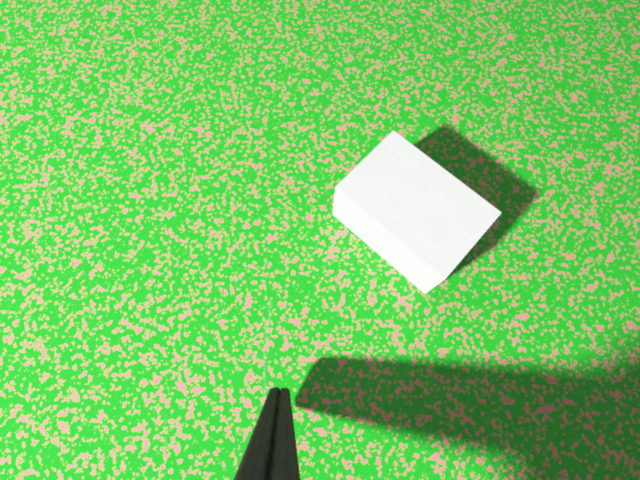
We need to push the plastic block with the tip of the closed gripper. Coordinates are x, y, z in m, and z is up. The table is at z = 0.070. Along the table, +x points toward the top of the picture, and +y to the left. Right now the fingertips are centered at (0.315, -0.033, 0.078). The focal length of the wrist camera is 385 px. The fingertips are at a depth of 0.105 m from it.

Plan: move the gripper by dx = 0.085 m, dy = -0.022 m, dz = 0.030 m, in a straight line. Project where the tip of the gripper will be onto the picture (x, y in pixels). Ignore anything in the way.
(361, 70)

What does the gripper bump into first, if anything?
Nothing

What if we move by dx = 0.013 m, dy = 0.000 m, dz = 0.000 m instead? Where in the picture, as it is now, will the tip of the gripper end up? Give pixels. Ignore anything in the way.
(282, 350)

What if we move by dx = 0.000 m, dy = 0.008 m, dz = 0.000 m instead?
(252, 400)

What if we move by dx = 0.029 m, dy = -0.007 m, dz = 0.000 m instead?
(308, 294)
